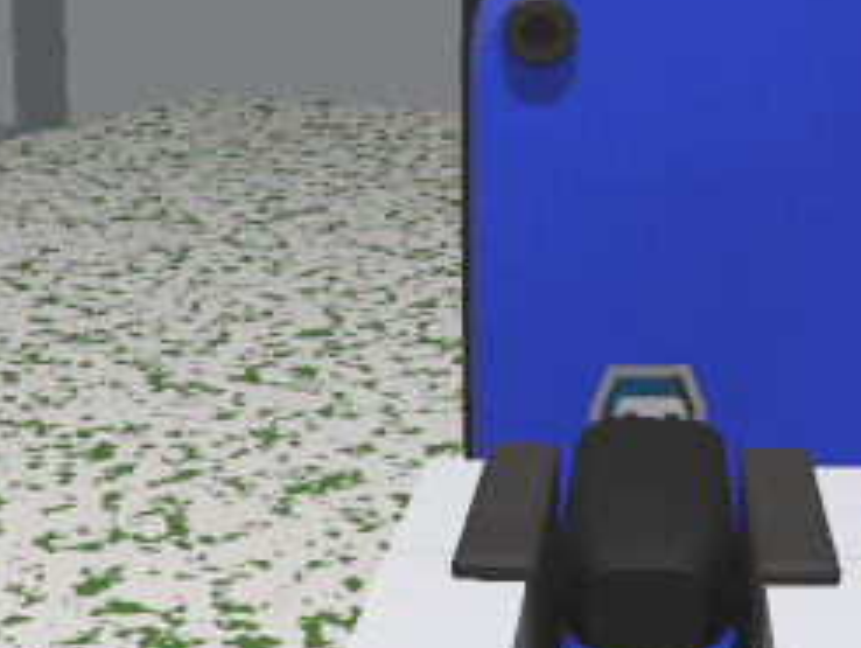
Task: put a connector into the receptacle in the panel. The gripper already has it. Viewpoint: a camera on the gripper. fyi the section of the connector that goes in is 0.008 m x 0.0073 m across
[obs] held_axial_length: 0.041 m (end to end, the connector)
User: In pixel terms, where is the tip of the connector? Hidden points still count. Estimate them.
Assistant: (650, 435)
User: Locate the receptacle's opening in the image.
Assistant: (647, 416)
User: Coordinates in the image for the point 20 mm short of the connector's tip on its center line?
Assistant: (648, 511)
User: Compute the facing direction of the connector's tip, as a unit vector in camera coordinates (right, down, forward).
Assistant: [0.02, -0.12, 0.99]
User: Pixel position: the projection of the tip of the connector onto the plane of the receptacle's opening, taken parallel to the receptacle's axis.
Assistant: (647, 426)
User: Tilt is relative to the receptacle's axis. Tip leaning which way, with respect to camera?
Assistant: Away from the camera.
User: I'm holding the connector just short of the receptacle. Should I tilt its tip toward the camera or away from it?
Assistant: Toward the camera.
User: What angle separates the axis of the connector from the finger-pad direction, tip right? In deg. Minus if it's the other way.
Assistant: 0.0
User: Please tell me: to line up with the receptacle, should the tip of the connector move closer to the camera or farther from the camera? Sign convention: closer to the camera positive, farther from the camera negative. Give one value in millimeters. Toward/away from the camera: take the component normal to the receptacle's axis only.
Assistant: +0.9
